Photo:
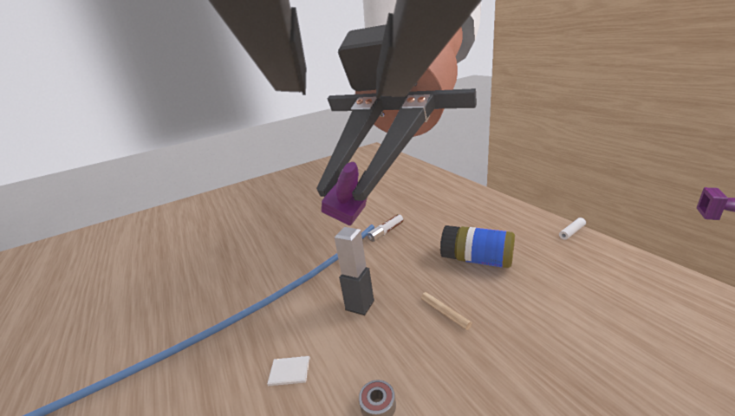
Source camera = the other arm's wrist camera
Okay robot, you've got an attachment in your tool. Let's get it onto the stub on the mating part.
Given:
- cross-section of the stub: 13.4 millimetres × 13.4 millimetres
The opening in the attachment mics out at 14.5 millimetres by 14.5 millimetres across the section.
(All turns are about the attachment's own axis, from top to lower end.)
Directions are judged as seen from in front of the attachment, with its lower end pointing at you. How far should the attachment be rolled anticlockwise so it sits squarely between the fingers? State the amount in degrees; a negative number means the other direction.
-2
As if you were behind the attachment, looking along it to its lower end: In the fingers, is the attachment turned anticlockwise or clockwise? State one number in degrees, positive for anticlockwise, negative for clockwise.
-2
